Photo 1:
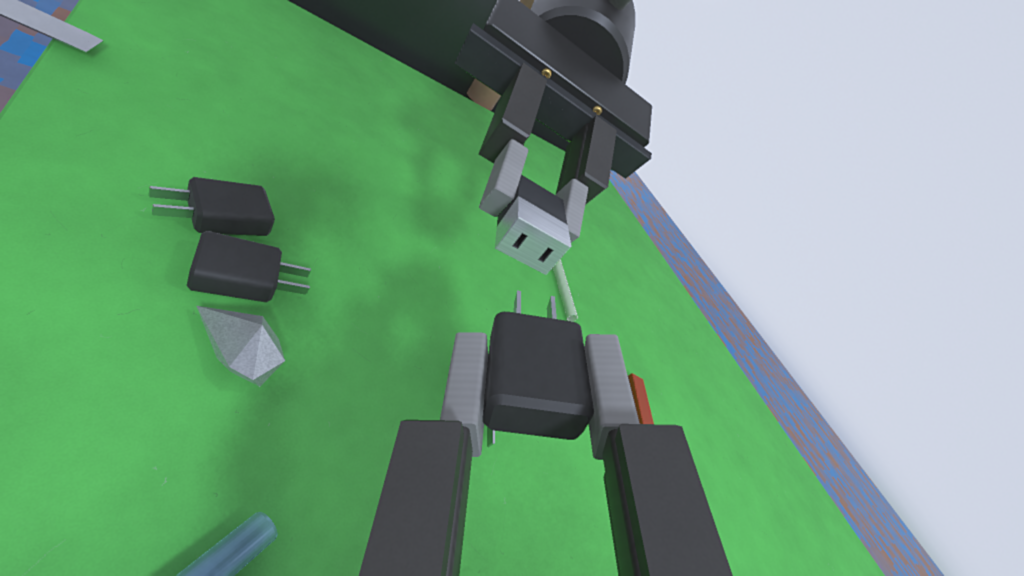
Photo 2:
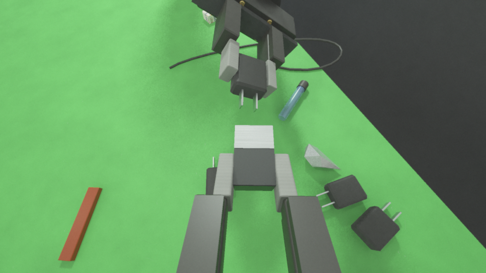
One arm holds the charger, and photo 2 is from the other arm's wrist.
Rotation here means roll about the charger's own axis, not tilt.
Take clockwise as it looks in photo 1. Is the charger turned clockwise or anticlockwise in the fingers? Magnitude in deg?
Clockwise, 11°

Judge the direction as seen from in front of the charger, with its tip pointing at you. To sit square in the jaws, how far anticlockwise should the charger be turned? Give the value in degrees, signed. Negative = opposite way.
-11
